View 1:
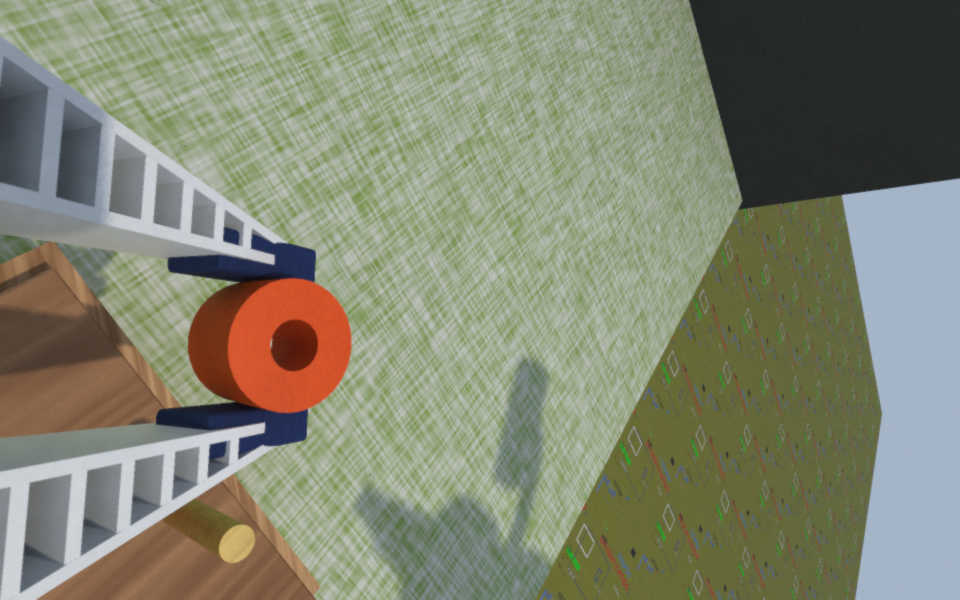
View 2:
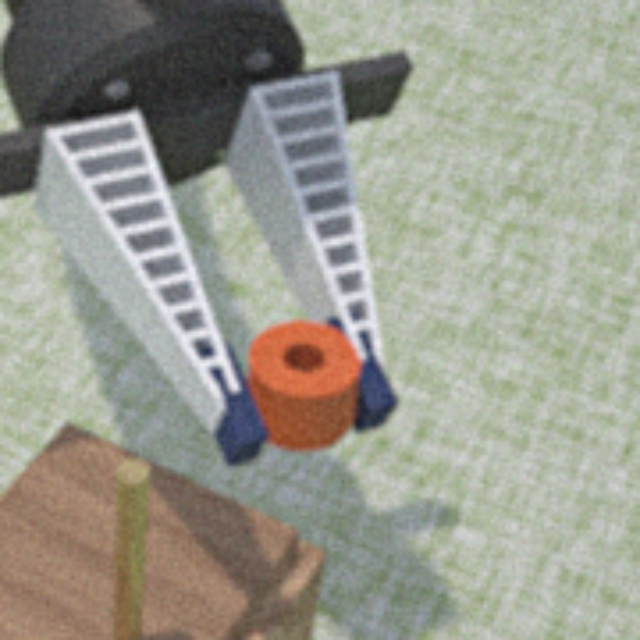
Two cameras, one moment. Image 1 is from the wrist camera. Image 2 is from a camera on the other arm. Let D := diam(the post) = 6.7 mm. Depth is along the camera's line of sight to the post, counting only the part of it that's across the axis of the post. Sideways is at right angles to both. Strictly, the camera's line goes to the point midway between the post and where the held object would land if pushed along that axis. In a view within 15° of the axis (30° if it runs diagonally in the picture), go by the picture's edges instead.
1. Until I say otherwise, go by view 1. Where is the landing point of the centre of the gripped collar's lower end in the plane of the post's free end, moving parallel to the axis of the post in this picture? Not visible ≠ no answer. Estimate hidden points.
[243, 341]

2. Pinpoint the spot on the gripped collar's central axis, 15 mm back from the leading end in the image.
[290, 344]

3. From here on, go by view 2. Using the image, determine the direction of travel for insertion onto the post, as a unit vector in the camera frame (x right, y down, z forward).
[0.02, 0.77, 0.64]

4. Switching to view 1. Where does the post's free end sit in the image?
[237, 543]

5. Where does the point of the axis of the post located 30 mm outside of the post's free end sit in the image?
[326, 594]

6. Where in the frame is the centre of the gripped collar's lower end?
[250, 341]

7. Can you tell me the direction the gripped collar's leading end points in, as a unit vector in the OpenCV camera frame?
[-0.73, 0.01, 0.68]

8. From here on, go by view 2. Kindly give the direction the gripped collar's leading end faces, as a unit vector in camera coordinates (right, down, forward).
[0.05, 0.76, 0.65]

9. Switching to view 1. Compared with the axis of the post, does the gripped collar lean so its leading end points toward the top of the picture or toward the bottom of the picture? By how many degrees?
Up, 1 degree

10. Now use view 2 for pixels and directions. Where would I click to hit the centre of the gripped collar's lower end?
[298, 414]

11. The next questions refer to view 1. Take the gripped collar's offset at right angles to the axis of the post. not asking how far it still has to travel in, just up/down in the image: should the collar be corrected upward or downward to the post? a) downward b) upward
a

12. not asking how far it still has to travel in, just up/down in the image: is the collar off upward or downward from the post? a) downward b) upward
b

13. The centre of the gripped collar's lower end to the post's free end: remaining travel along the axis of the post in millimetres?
2.8 mm

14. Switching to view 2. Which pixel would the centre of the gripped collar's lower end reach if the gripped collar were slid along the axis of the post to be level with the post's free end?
[297, 423]

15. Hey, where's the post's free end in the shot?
[133, 470]
